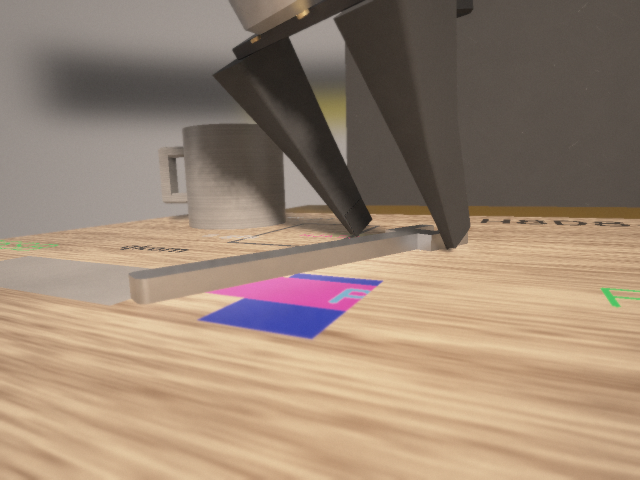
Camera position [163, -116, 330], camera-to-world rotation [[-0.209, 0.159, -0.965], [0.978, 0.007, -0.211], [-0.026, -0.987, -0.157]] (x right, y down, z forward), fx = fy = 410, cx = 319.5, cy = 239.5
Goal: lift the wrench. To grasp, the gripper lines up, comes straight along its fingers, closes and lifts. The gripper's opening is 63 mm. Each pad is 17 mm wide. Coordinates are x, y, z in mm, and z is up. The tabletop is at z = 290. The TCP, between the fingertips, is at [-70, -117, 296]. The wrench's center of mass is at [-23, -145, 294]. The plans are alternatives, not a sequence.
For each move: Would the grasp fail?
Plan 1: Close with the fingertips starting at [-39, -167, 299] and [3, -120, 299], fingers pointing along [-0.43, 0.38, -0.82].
No.
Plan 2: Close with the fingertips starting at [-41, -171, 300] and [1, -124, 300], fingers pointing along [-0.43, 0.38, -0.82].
No.
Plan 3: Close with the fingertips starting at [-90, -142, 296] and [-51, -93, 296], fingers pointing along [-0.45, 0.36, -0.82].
No.
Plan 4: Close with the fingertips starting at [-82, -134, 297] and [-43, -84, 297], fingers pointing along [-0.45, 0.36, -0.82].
No.
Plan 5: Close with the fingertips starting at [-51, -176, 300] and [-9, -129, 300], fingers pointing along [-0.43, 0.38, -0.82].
No.
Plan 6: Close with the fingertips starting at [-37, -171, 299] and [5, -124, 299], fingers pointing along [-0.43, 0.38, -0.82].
No.
